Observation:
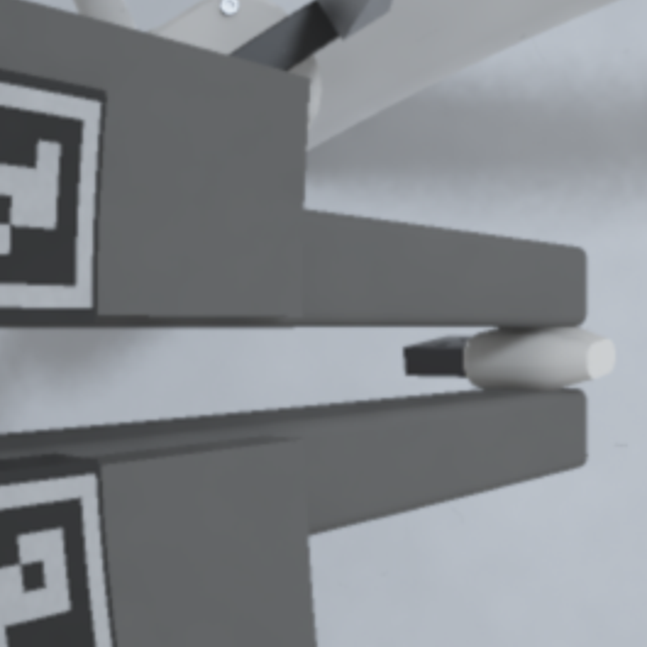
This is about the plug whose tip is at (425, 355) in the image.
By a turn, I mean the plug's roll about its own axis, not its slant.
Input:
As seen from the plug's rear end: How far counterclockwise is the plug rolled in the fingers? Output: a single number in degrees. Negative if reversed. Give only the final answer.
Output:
7.7

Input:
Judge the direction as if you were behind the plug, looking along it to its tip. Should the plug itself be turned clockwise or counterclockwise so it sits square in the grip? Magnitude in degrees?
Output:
clockwise, 7.7 deg
